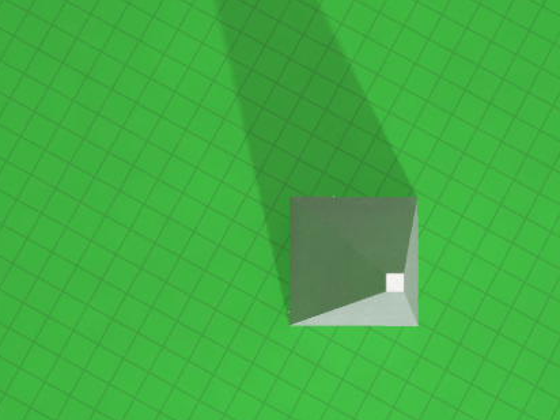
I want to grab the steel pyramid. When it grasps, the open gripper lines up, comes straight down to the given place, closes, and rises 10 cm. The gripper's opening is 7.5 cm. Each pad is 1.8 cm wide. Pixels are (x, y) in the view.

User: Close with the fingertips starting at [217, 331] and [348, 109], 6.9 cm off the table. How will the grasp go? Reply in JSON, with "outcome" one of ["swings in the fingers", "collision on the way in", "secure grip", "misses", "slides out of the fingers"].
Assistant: {"outcome": "misses"}
